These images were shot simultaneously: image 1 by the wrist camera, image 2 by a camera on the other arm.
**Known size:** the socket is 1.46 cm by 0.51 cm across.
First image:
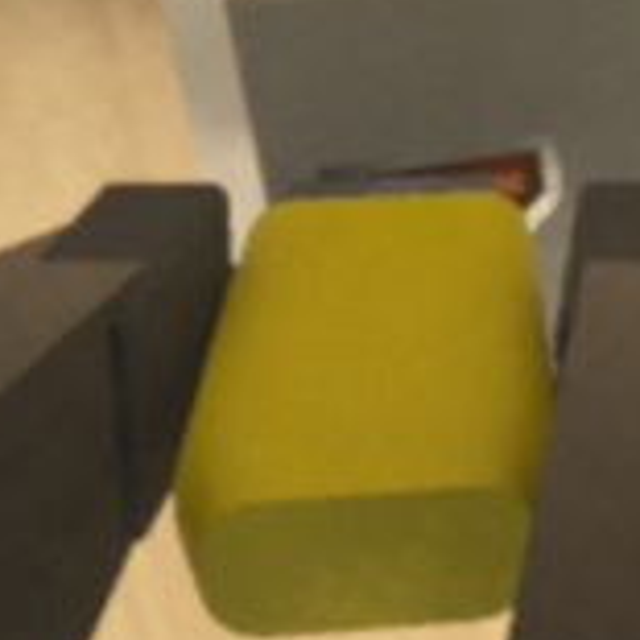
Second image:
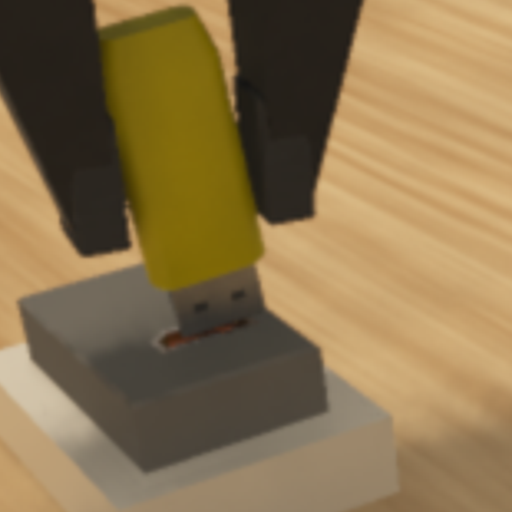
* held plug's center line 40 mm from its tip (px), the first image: (374, 488)
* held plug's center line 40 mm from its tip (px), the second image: (156, 69)
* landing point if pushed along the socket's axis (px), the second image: (222, 324)

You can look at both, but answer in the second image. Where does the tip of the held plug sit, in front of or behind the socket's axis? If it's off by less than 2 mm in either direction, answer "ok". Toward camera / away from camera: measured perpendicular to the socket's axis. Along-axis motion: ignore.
ok

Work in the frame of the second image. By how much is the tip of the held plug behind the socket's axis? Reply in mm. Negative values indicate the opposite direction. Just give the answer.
1.1
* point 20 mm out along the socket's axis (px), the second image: (181, 207)
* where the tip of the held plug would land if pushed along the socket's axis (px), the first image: (394, 203)
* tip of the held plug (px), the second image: (221, 319)

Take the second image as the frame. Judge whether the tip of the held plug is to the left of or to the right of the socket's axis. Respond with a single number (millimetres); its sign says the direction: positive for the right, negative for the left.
3.3

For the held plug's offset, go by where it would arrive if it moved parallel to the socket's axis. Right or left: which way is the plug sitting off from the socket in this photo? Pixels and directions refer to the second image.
right

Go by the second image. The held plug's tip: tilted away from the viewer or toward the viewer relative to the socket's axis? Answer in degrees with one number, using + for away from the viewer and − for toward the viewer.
2

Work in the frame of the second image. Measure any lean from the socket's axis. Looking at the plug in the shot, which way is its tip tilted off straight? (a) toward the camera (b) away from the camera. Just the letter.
b
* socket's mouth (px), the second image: (201, 330)
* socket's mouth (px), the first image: (443, 198)
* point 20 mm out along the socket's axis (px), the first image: (413, 317)
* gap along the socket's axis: 0.8 mm

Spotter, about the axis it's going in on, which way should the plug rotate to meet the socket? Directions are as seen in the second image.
Counterclockwise

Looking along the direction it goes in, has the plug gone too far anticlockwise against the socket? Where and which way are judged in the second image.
No
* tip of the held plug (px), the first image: (392, 207)

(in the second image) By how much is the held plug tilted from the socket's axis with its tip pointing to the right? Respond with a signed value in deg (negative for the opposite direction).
5

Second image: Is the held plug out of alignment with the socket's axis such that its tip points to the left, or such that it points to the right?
right

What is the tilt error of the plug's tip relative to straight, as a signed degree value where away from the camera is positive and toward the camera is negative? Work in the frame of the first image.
+3°

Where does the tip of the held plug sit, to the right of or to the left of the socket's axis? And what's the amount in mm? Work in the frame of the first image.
left, 3.2 mm
